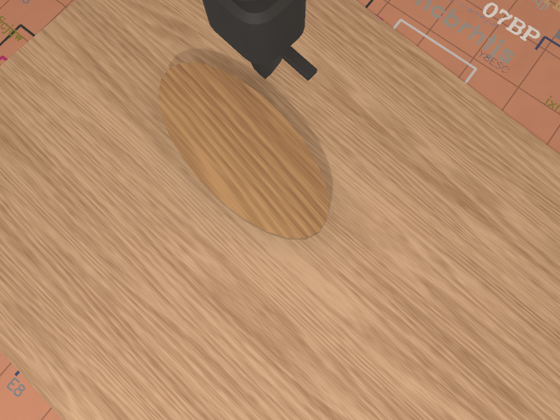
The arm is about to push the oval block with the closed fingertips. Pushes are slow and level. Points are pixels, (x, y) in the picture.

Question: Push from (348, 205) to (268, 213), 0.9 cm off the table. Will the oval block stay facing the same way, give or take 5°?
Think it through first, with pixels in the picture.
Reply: In the picture, it goes mostly left.
The center of mass is at (241, 148).
The push's line passes below the center of mass.
Pushing left, below the center of mass, turns it clockwise.
Answer: No.
